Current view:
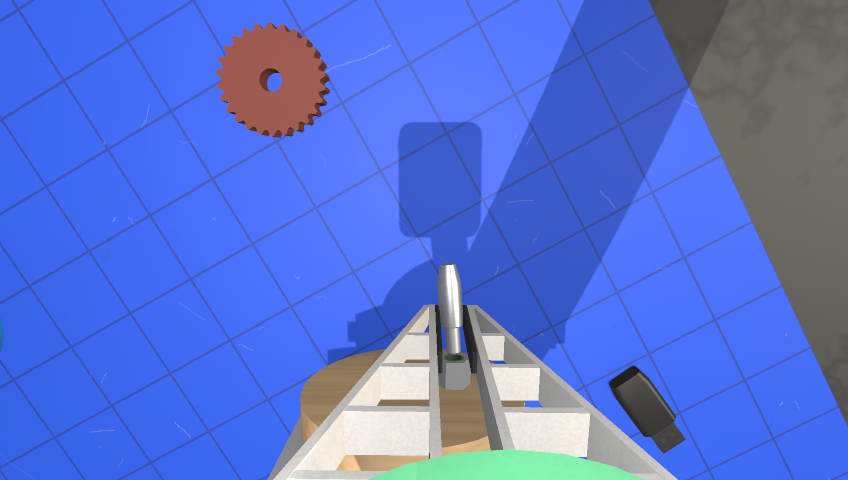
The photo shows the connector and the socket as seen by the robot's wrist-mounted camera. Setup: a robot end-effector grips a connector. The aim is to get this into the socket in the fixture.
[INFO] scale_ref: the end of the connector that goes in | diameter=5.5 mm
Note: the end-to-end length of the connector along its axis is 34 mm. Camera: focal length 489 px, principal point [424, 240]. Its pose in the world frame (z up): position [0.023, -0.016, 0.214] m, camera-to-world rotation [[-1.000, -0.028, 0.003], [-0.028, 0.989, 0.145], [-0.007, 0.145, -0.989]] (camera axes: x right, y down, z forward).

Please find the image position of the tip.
[453, 353]

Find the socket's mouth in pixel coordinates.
[453, 357]

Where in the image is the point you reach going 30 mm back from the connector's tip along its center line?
[448, 274]

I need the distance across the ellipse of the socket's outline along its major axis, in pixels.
16 px

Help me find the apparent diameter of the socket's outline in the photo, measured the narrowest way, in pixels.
6 px

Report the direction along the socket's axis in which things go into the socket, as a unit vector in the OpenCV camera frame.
[-0.01, 0.99, 0.14]

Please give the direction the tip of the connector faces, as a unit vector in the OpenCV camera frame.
[0.07, 0.99, 0.10]

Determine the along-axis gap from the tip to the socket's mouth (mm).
2 mm

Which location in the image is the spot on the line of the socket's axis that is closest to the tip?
[453, 353]

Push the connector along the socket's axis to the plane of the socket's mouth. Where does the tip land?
[453, 357]

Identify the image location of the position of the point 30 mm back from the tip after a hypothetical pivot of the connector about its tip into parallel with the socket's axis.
[455, 274]

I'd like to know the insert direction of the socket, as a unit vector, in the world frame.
[-0.02, 1.00, 0.00]

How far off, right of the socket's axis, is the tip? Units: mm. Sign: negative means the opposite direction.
0

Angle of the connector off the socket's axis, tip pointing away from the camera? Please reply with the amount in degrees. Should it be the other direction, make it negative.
-2.5

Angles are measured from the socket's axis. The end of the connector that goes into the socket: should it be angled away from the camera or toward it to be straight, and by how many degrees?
Away from the camera, 2.5°

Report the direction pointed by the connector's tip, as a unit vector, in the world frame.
[-0.10, 0.99, 0.05]

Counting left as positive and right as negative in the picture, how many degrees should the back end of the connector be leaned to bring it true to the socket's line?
-4.6°

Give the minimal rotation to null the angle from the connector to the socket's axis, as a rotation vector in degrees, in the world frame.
[-3, 0, -4]

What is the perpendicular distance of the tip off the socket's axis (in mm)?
1 mm
